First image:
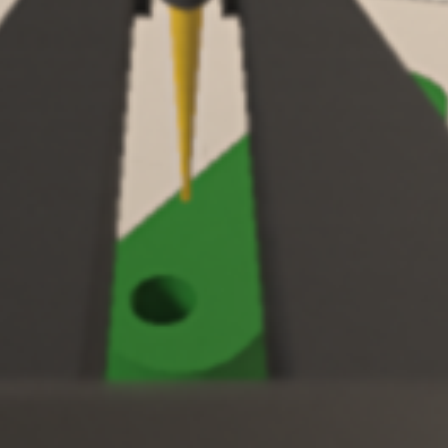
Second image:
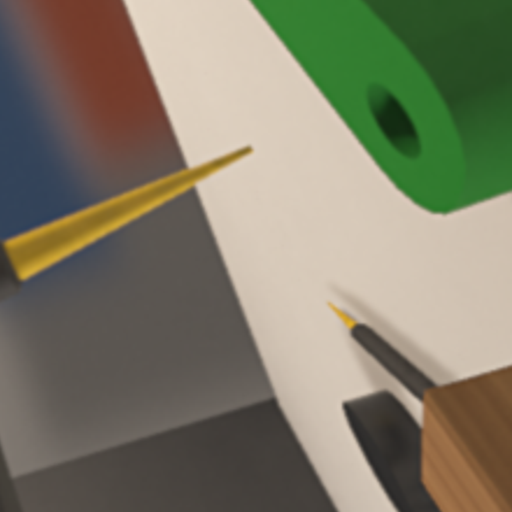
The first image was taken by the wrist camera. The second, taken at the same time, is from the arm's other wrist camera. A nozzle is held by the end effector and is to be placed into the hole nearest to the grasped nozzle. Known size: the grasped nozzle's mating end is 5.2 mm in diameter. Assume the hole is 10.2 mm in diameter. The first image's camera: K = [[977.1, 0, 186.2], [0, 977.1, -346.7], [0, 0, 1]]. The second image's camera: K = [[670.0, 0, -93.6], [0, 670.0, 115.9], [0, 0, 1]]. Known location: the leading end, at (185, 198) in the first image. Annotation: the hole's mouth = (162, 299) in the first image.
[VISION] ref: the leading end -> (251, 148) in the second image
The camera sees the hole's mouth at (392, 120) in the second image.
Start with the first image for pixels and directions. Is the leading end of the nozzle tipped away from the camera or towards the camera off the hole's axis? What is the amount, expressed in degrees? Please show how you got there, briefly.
If it were straight, the nozzle would be seen about 56° from end-on
It's seen about 47° from end-on
Its rear end leans 56 - 47 = 9° towards the camera, so its leading end points away from the camera
Final answer: 9° away
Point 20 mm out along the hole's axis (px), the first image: (162, 171)
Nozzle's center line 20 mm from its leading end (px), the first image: (186, 79)
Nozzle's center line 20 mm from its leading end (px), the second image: (104, 217)
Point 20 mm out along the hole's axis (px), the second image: (227, 184)
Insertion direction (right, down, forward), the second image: [0.88, -0.41, -0.23]
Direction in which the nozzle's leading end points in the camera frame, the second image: [0.89, -0.45, -0.09]
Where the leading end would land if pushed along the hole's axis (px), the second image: (383, 96)
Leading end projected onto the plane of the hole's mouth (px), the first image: (185, 299)
